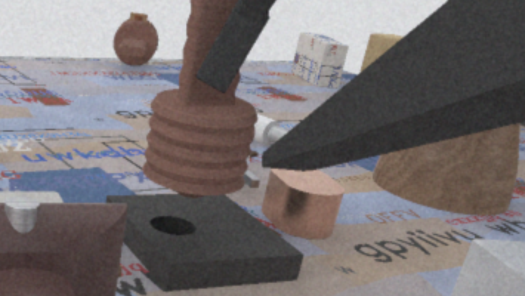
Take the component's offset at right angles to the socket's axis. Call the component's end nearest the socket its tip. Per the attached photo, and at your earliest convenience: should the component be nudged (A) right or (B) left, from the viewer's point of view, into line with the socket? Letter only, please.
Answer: B

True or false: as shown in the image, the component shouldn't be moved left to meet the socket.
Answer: False

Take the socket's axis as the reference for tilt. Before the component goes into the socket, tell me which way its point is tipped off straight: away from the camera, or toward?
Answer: Away

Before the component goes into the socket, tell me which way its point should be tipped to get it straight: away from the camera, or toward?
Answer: Toward
